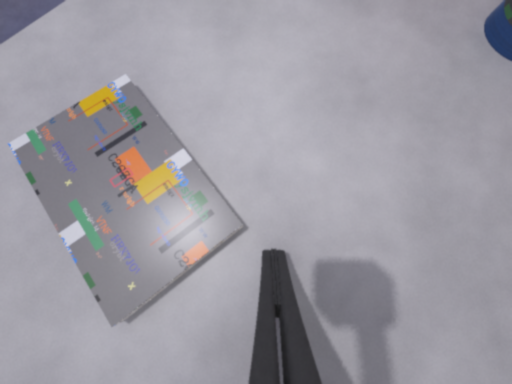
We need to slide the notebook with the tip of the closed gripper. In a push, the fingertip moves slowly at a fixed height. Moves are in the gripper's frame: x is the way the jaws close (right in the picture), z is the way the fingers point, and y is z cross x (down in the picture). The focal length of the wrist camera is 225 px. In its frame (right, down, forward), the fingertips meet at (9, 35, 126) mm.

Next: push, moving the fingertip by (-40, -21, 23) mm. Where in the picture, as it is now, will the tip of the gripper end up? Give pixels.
(205, 199)

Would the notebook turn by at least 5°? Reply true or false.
true
